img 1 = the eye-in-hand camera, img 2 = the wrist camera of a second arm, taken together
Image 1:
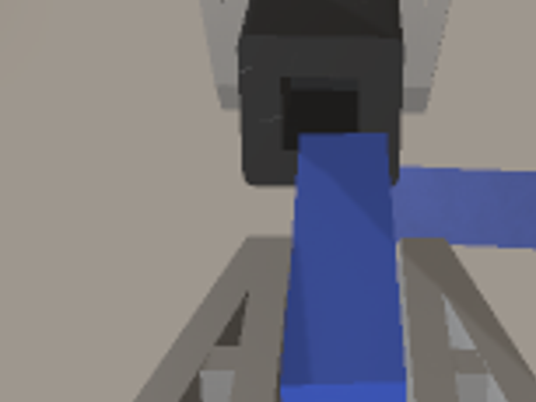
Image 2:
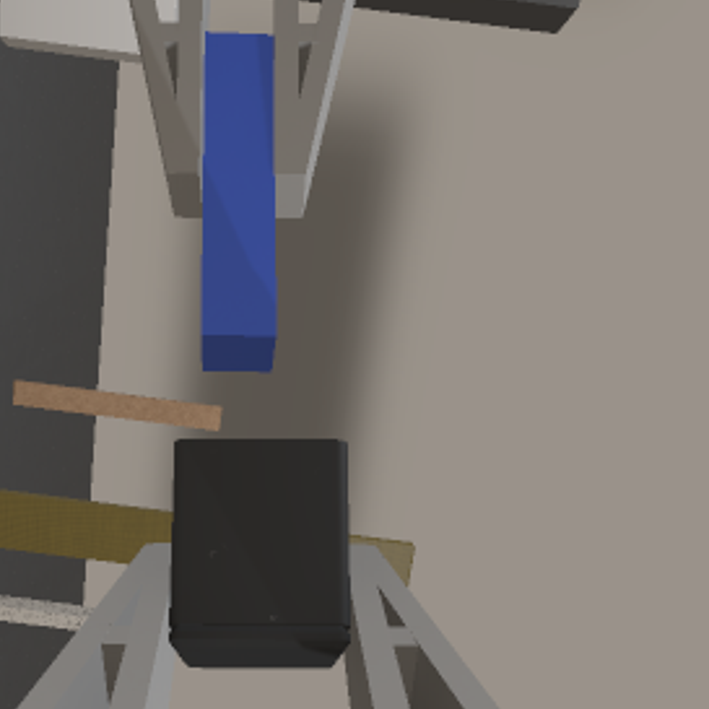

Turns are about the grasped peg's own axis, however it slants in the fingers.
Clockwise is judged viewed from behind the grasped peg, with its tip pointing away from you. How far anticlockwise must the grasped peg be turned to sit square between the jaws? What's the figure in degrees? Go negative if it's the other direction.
-3
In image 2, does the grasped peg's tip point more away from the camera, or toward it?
toward
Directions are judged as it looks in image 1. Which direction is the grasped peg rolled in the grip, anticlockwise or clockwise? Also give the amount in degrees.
3 degrees anticlockwise
